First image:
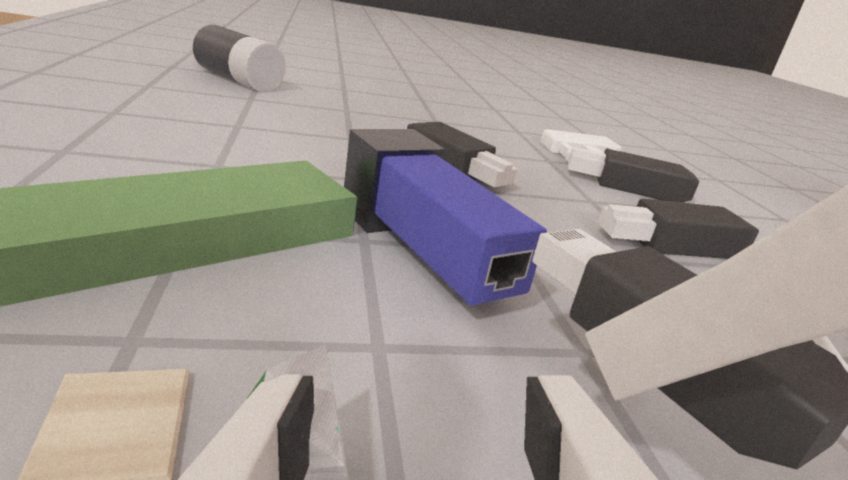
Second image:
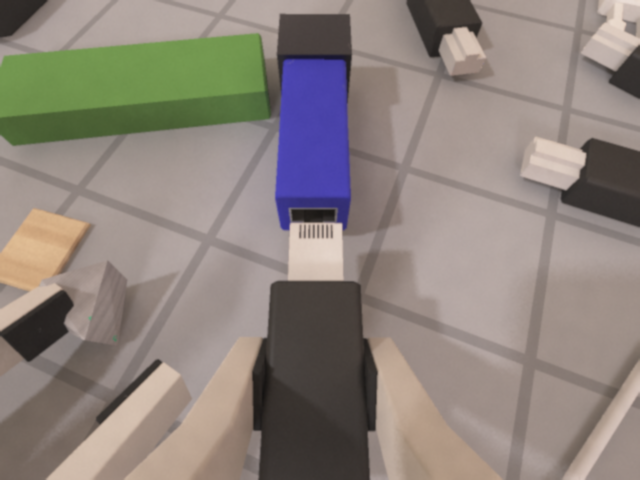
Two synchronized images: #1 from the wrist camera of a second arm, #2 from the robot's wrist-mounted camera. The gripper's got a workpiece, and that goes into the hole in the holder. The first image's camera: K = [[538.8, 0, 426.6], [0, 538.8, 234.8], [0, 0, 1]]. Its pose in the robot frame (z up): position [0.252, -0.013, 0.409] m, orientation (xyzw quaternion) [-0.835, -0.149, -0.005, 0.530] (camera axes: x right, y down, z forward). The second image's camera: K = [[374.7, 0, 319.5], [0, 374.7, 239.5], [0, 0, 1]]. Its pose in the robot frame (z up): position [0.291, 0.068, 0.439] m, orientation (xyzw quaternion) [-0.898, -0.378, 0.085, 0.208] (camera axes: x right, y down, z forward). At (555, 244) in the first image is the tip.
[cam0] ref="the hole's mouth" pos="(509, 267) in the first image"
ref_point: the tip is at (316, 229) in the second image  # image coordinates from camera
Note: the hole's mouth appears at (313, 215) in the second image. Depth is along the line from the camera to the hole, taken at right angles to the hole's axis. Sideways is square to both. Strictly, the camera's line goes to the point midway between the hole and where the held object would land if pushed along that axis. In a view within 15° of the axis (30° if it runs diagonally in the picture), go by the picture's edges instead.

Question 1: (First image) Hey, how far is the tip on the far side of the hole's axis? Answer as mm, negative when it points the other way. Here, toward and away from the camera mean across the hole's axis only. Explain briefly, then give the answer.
The first image: tip at (555, 244), hole at (509, 267)
The second image: tip at (316, 229), hole at (313, 215)
Let g be the gap along the axis, d the offset away from the first image's camera, and s the offset downward in the first image
s ≈ -10.4 mm
In the first image it looks 4.5 mm out along the axis: 0.79 g + 0.61 d + 0.03 s = 4.5
In the second image it looks 0.7 mm across the axis (right is positive): 0.85 d - 0.53 s = 0.7
Solving: g = 10.5 mm, d = -5.7 mm
So: -5.7
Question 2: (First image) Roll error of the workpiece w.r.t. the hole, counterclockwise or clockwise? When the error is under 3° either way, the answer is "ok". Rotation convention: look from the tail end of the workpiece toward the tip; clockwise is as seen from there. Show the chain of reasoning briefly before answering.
Across its tip, its midline runs from (550, 262) to (561, 226)
Matched to the hole, that would run from (550, 262) to (561, 226)
So it's rolled about 0°
So: ok
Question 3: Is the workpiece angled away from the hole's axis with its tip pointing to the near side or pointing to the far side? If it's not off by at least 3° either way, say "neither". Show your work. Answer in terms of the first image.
If it were straight, the workpiece would be seen about 54° from end-on
It's seen about 54° from end-on
Its tail end leans 54 - 54 = 0°
So: neither
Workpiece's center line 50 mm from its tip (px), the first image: (788, 404)
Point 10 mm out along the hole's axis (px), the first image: (537, 289)
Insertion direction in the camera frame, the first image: [-0.51, -0.46, 0.73]
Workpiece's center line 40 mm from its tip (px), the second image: (314, 419)
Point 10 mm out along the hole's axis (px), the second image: (313, 248)
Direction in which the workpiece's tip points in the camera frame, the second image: [0.00, -0.90, 0.44]
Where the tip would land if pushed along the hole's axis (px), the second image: (316, 191)
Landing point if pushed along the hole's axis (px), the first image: (524, 222)
